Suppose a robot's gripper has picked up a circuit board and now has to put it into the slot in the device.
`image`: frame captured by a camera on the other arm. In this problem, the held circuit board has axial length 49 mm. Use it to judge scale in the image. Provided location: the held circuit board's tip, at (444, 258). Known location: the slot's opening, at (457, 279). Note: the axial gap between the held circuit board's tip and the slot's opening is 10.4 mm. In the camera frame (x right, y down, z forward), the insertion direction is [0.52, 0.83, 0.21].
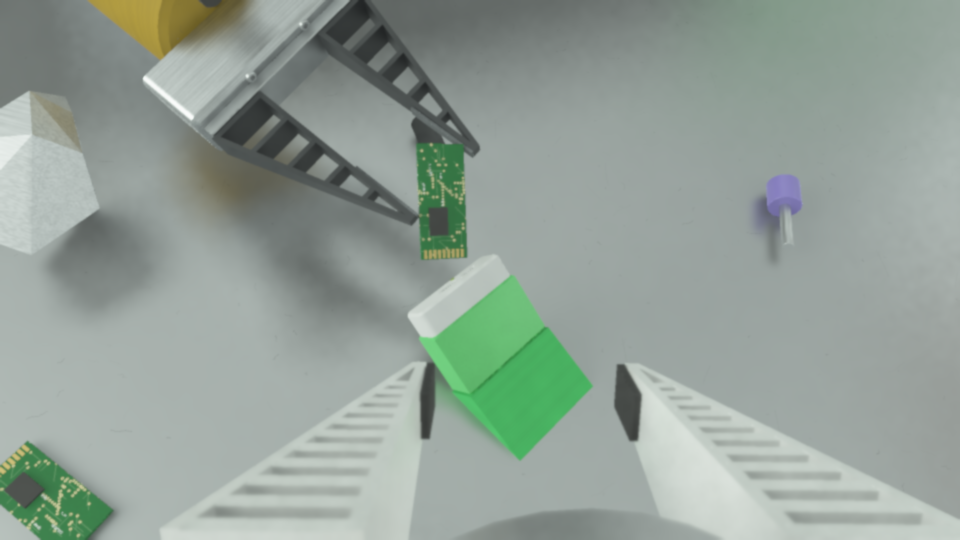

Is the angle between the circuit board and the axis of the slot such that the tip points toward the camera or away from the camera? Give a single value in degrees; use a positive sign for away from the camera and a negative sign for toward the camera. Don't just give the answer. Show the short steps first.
If it were straight, the circuit board would be seen about 80° from end-on
It's seen about 87° from end-on
Its back end leans 87 - 80 = 7° away from the camera, so its tip points toward the camera
Final answer: -7
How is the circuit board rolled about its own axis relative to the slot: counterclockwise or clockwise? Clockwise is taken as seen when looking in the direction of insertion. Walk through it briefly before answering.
Across its tip, its midline runs from (420, 260) to (467, 257)
Matched to the slot, that would run from (422, 260) to (465, 257)
So it's rolled about 13° clockwise
Final answer: Clockwise
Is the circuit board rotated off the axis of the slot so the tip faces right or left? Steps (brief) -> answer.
Tip at (444, 258)
30 mm back along its center line: (441, 188)
If it were straight, that would be at (406, 198)
The difference has a component of 35.7 px right
At about 2.38 px/mm, that's 35.7 / 2.38 = 15.0 mm
Its back end leans asin(15.0 / 30) = 30° that way, so its tip points left
Final answer: Left
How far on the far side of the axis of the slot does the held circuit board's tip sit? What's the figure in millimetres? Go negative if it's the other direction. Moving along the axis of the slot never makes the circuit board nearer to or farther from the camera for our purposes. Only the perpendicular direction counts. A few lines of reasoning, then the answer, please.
Tip at (444, 258), slot at (457, 279)
Gap along the axis ≈ 10.4 mm
Pushed straight in, it lands at (457, 279)
Its miss has a component of 0.1 px away from the camera
Scale that way ≈ 0.49 px/mm
Offset = 0.1 / 0.49 = 0.2 mm
Final answer: 0.2
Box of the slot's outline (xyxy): [438, 265, 476, 293]
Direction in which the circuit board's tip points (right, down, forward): [0.03, 1.00, 0.06]
